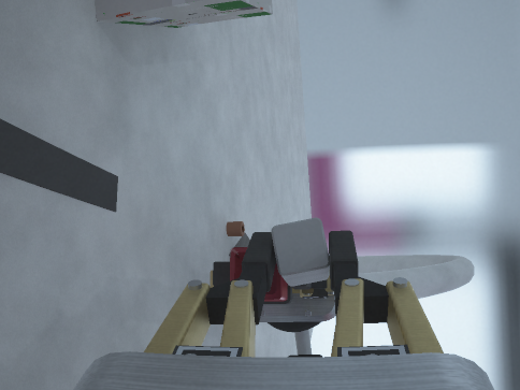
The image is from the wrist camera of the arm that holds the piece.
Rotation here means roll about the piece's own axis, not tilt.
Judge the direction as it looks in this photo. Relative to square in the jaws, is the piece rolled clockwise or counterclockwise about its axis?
Counterclockwise
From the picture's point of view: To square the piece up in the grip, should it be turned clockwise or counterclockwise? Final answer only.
Clockwise
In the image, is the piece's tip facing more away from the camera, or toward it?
Away
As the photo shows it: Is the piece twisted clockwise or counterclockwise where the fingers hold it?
Counterclockwise
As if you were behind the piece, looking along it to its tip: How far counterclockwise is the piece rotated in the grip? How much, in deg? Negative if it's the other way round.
10
